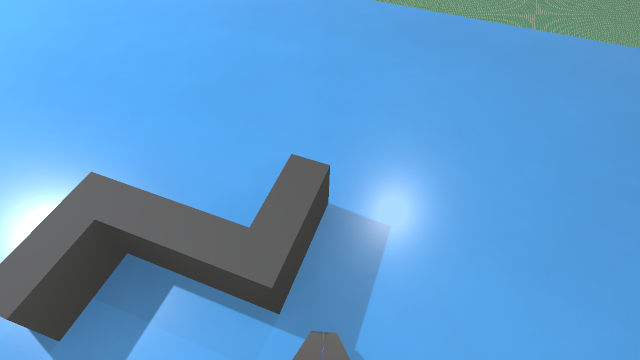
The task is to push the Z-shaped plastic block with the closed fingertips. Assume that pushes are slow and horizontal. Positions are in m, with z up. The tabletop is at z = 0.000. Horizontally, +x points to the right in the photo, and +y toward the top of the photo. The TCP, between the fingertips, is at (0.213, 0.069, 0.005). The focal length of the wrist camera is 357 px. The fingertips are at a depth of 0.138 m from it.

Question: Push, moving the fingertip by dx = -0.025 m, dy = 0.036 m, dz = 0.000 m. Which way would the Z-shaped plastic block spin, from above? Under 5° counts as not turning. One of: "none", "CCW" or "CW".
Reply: CCW

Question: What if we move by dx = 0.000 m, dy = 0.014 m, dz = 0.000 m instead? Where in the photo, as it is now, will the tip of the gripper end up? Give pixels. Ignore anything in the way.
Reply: (323, 303)

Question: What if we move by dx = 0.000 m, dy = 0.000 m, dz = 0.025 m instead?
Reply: (324, 321)

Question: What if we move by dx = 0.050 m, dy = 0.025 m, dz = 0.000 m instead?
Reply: (439, 277)
